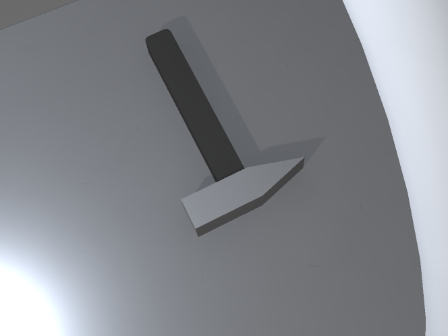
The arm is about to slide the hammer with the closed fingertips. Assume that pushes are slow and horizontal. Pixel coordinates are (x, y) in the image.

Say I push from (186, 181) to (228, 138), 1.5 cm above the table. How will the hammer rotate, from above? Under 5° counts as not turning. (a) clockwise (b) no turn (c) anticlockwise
a
